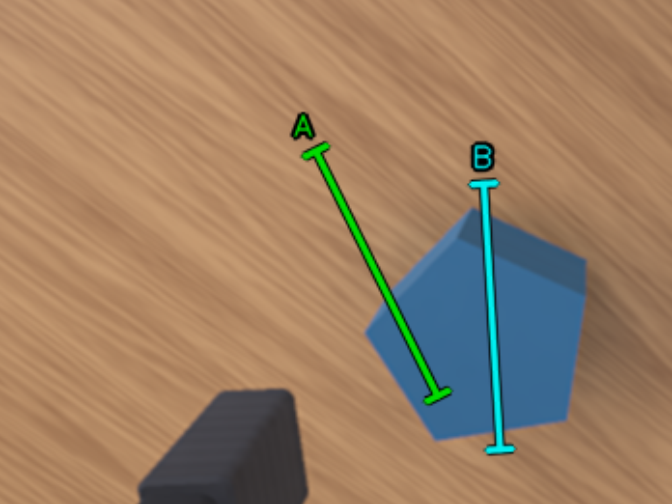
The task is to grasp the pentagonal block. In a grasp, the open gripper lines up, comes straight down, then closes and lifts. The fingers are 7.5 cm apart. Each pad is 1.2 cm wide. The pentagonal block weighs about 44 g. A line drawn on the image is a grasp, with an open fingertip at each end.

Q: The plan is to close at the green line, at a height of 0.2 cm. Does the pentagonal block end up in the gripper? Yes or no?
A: No
